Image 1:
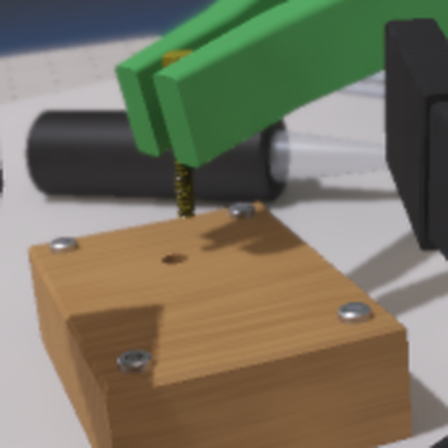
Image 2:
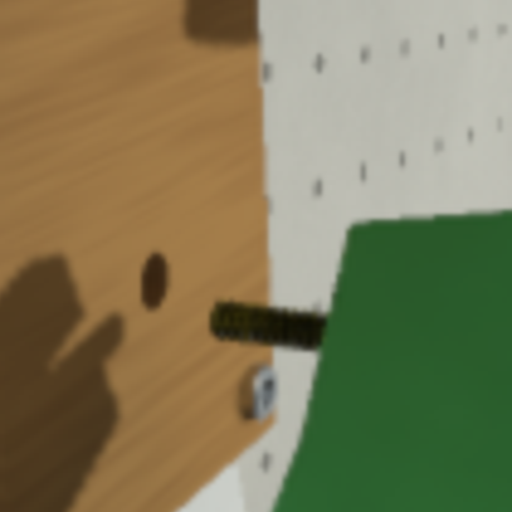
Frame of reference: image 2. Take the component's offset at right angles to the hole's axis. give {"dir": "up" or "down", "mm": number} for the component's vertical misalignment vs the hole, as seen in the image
{"dir": "down", "mm": 2.2}

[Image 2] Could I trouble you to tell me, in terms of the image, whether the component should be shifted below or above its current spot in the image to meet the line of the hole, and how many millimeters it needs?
Above, 2.2 mm

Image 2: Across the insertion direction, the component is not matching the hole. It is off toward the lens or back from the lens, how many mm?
Toward the lens, 2.4 mm.

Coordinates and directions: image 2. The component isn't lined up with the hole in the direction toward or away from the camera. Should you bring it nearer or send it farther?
Farther

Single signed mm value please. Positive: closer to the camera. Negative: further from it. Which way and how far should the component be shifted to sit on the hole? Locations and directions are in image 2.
-2.4
